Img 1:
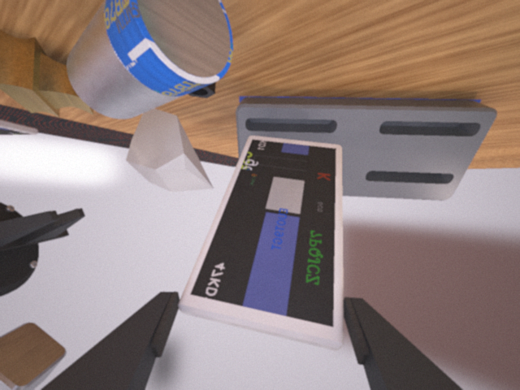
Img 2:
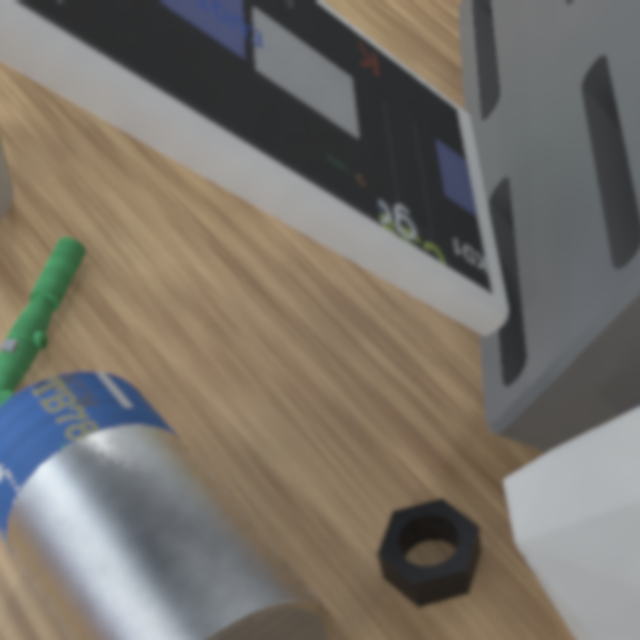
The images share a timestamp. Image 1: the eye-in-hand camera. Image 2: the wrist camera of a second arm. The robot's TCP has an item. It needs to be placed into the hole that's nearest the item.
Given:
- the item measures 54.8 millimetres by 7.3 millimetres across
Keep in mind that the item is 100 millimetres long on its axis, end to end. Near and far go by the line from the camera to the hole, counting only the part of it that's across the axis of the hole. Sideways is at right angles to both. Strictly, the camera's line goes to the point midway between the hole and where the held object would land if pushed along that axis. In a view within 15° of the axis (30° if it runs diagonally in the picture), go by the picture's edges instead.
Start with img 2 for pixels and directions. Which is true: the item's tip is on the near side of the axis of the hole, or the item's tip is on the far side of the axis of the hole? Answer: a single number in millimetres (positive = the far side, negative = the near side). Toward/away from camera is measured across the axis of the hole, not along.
-2.4

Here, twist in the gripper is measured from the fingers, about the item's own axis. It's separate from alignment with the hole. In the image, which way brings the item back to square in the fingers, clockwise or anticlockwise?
clockwise

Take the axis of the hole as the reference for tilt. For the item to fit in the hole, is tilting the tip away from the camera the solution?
No

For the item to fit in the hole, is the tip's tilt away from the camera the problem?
Yes

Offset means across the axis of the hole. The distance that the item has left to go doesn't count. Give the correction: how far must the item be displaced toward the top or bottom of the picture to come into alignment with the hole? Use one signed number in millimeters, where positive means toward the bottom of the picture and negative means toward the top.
+7.1 mm

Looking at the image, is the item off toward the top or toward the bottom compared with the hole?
It's off toward the top of the image.
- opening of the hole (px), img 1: (290, 125)
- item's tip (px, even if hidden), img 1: (293, 143)
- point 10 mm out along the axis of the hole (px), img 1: (290, 131)
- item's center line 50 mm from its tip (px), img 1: (280, 209)
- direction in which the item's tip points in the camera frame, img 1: [0.21, -0.74, 0.64]
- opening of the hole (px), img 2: (506, 274)
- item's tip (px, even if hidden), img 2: (478, 220)
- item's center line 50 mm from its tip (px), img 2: (258, 71)
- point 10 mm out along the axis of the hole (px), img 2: (462, 254)
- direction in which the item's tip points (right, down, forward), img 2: [0.64, 0.30, 0.71]
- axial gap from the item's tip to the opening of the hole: 10.8 mm
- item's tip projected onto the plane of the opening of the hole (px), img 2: (525, 243)
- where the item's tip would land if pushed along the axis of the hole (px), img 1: (293, 136)
